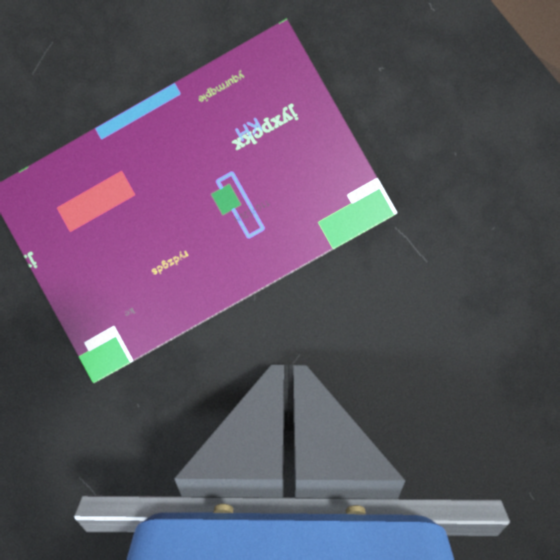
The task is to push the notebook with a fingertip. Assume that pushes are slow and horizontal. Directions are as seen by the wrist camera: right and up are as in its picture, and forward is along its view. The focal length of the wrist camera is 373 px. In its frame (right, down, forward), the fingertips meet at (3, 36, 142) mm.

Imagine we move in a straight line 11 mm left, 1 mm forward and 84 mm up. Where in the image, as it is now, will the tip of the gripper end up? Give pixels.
(258, 155)

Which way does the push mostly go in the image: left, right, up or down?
up

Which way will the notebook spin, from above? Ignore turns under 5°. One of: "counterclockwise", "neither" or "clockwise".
counterclockwise
